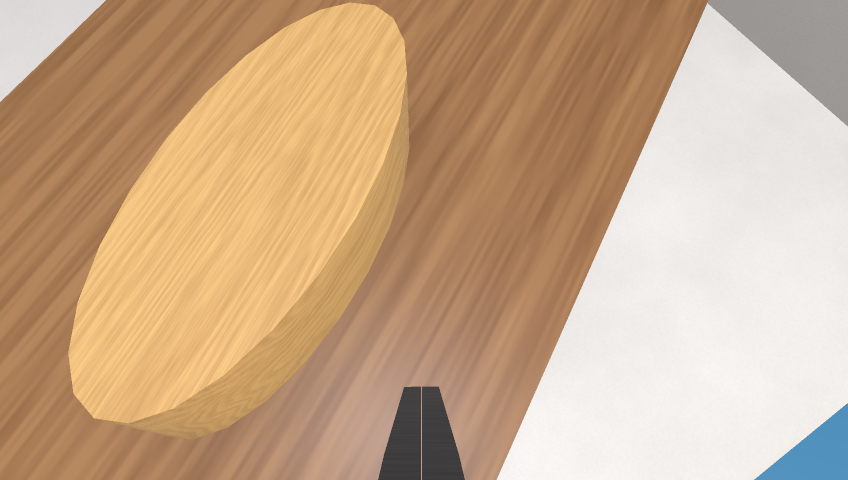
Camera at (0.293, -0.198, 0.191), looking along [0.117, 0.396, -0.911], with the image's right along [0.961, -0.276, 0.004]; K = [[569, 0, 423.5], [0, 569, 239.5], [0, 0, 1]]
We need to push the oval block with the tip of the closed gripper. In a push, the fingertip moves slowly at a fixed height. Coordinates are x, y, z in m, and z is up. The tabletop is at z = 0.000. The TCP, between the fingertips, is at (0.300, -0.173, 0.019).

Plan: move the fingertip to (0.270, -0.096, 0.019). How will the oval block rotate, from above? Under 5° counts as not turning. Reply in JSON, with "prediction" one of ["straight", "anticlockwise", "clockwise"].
{"prediction": "straight"}

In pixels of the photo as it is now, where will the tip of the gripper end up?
(274, 202)

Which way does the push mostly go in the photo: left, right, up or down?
up
